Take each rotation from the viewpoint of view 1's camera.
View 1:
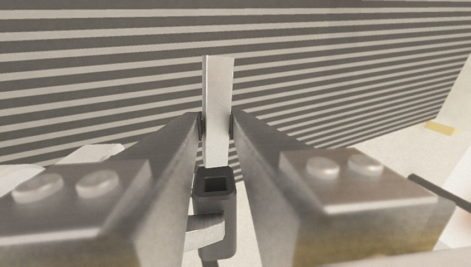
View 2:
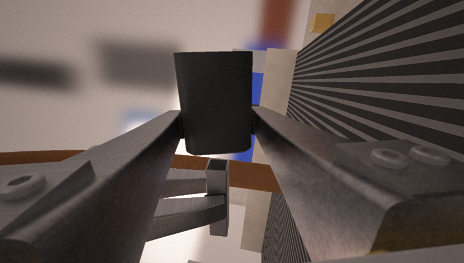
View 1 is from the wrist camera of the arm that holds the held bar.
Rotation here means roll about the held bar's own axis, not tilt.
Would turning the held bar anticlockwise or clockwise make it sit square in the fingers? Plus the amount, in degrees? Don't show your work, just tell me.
clockwise, 11.2 deg
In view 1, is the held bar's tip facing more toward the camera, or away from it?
away
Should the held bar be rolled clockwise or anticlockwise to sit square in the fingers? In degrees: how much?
clockwise, 11.2 deg
